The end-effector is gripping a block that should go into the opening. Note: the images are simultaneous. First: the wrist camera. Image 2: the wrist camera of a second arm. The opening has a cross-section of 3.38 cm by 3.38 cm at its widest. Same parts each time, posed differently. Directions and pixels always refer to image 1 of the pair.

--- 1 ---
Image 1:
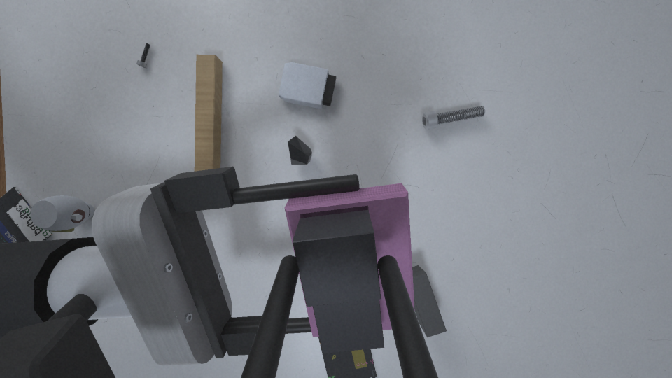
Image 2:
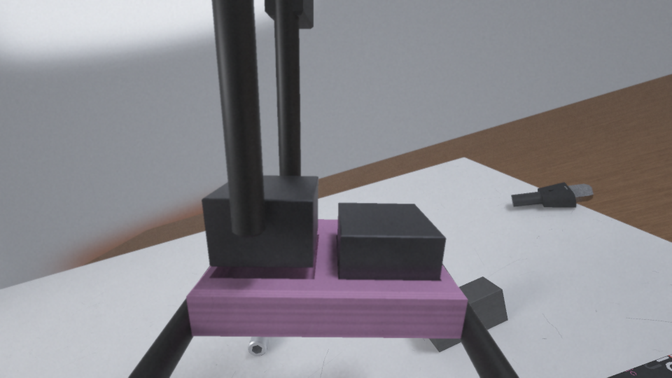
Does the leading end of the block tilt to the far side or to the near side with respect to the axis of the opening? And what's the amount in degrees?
0°
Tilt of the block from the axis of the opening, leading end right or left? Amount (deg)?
0°
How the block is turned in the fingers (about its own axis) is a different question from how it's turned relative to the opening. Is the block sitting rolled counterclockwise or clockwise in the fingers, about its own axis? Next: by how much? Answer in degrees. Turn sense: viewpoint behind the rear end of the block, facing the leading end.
counterclockwise, 8°
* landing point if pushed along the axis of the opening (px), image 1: [338, 240]

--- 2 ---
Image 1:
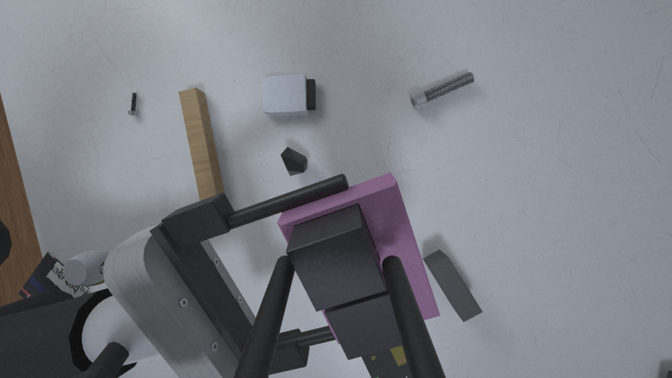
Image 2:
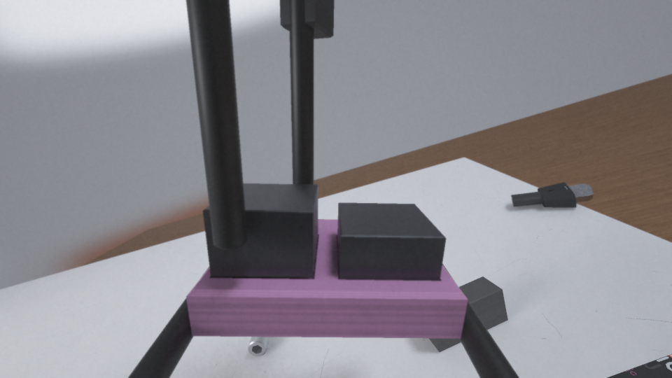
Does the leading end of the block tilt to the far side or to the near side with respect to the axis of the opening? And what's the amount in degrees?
0°
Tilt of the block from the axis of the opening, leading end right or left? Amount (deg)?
0°
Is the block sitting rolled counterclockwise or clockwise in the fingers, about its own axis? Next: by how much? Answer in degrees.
counterclockwise, 21°
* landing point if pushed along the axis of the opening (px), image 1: [337, 243]
